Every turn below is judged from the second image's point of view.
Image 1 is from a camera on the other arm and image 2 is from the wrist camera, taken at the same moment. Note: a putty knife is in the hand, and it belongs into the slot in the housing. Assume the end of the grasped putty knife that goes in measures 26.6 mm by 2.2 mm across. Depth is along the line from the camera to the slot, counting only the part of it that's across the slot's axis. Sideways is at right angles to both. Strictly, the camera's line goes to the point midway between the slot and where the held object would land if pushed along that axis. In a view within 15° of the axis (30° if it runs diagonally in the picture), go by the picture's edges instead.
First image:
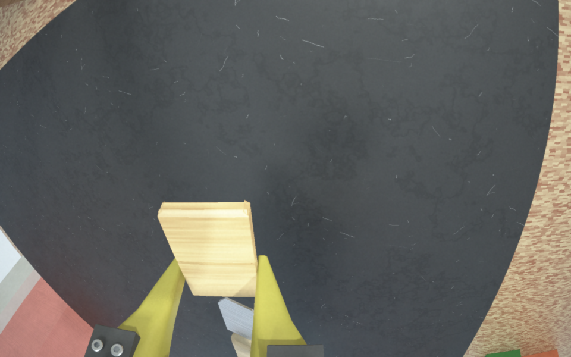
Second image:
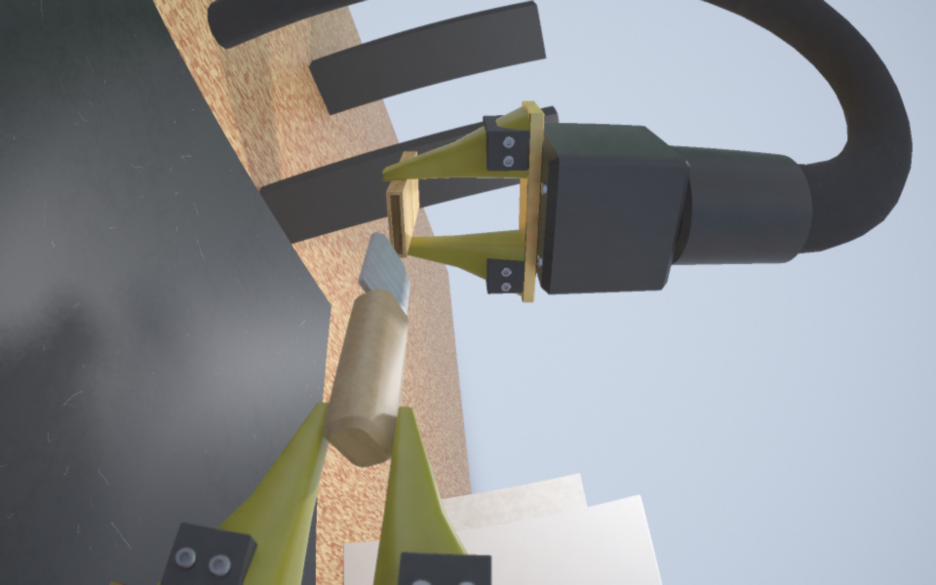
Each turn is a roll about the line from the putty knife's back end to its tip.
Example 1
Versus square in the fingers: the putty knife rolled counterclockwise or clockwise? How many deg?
Counterclockwise, 26°
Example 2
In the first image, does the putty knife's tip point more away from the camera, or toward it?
Toward
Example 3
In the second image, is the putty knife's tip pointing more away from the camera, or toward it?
Away
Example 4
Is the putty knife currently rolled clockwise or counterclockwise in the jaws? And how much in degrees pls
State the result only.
Counterclockwise, 26°
